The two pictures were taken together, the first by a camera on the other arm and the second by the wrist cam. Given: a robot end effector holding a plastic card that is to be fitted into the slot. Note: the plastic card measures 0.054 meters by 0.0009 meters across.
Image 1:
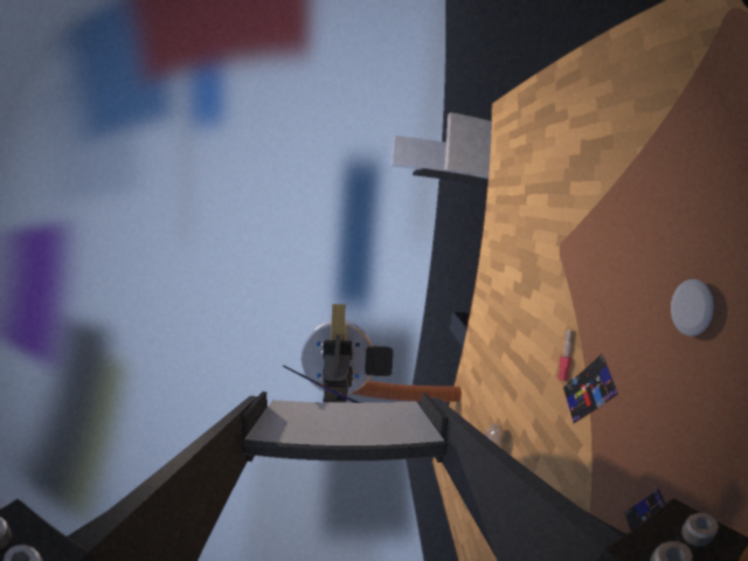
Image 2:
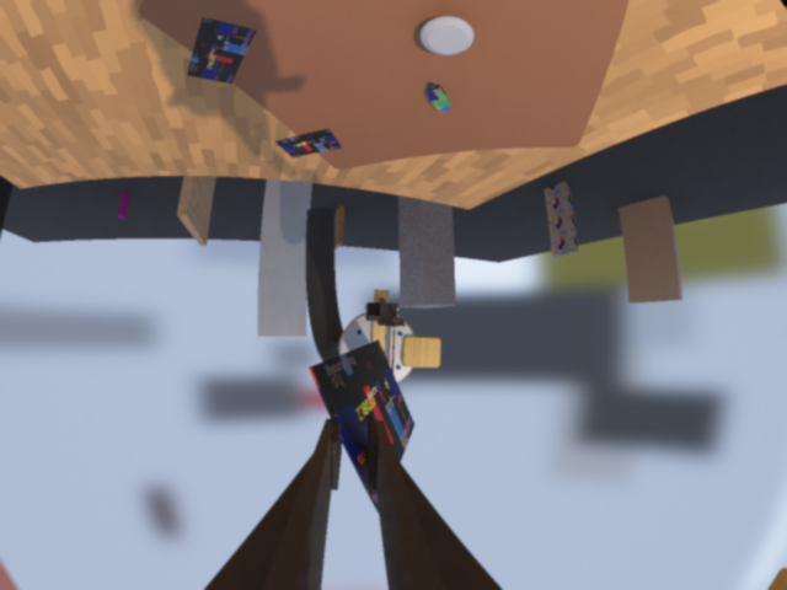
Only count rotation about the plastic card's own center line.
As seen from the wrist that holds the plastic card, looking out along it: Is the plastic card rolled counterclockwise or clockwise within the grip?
counterclockwise
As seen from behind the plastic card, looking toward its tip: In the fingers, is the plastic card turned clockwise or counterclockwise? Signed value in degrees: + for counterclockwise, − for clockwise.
26
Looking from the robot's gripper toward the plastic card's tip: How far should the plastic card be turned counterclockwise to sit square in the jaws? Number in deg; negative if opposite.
-26
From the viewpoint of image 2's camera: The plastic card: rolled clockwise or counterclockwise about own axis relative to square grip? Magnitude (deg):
counterclockwise, 26°
